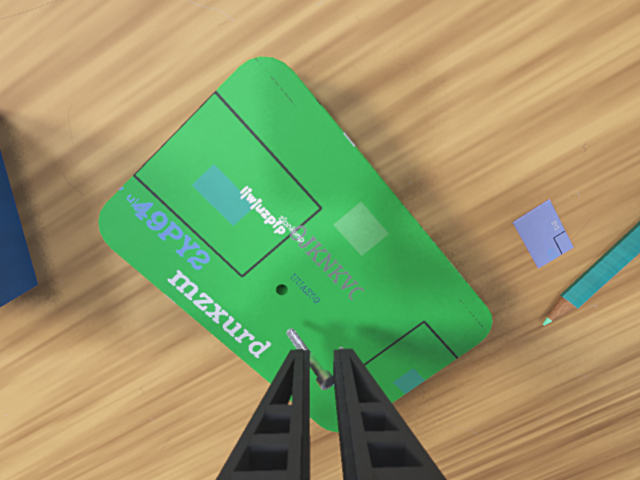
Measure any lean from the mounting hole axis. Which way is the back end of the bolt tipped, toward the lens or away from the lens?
Away from the lens

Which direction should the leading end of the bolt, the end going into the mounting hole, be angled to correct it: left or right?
right

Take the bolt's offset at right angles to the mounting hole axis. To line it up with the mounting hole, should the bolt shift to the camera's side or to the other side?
the camera's side

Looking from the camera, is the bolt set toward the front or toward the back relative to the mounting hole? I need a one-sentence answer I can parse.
It is set toward the back.

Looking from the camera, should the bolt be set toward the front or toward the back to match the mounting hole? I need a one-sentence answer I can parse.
It should be set toward the front.

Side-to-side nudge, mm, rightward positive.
-5 mm
